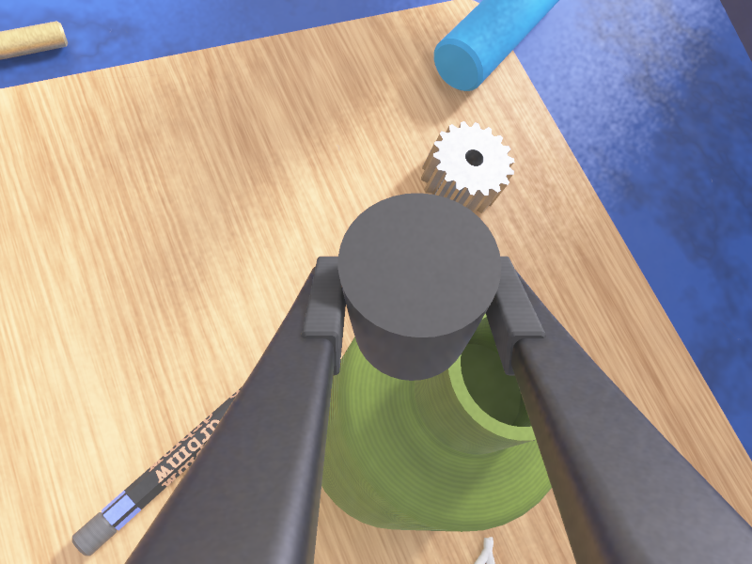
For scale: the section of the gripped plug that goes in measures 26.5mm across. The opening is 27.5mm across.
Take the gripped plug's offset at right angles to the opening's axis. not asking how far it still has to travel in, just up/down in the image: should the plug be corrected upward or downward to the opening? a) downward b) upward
a
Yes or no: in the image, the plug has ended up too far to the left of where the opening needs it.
Yes
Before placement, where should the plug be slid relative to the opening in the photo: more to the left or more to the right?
It should be slid more to the right.
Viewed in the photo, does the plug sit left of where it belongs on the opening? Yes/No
Yes
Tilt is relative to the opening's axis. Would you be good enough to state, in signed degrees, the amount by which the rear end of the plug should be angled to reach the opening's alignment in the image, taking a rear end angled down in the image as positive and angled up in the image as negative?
+5°
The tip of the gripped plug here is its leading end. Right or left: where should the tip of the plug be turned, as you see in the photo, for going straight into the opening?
left
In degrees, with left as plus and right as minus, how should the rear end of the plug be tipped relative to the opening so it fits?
-11°
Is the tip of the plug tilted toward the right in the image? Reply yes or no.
yes
